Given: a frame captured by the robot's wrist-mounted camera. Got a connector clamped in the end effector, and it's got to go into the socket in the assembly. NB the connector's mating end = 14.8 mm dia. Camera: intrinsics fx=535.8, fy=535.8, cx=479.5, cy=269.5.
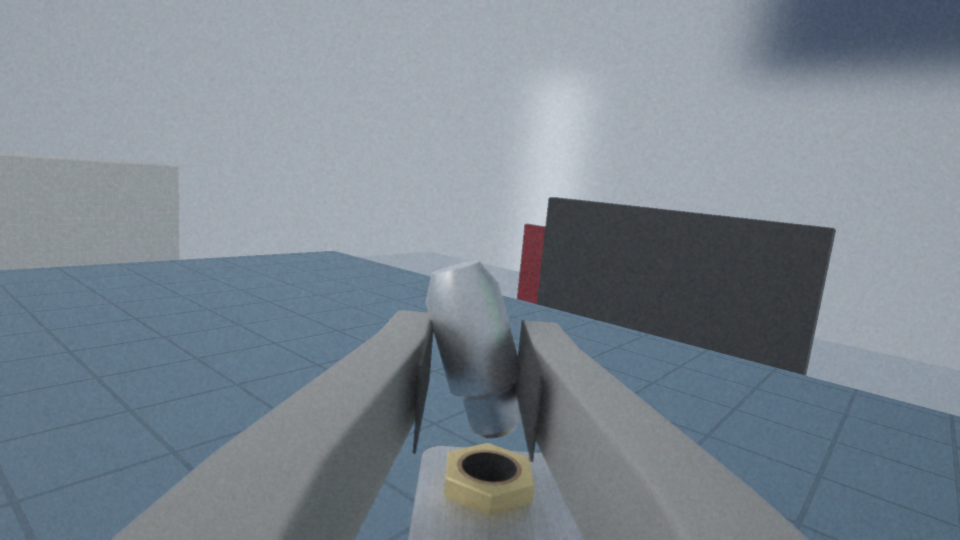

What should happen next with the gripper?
Swing the connector's rear end 20° to the right, pivoting on its tip. Shift the connector 2 mm to the left. Then slide it straight in.
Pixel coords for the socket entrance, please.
[489, 466]
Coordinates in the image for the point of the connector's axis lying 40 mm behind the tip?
[461, 287]
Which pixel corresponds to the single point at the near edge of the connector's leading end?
[497, 437]
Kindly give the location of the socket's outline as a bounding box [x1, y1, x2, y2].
[461, 452, 517, 482]
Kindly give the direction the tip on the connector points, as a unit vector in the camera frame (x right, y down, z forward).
[0.25, 0.96, 0.11]
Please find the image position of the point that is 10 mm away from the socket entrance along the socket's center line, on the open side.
[492, 432]
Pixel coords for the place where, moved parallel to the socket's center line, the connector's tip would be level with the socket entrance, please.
[494, 467]
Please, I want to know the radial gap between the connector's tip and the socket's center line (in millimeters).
2 mm
